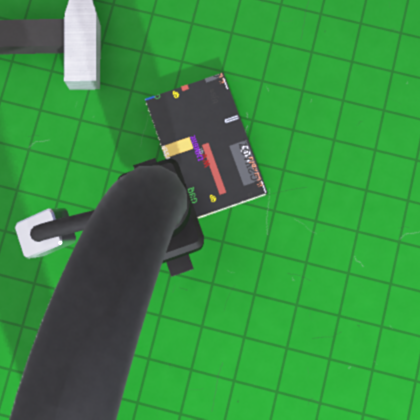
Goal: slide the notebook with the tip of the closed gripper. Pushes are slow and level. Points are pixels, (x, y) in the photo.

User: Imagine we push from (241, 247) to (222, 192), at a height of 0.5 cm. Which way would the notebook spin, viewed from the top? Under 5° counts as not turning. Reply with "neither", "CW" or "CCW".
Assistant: neither

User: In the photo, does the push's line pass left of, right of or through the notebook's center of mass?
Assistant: Through it

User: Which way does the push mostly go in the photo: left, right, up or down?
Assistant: up
